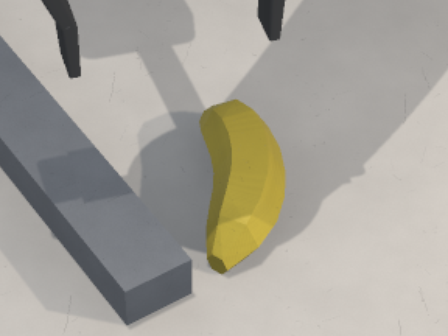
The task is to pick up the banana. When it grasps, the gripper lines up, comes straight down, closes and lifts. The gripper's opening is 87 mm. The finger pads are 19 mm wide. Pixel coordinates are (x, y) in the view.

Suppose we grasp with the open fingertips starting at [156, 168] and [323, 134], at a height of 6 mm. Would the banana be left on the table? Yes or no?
No
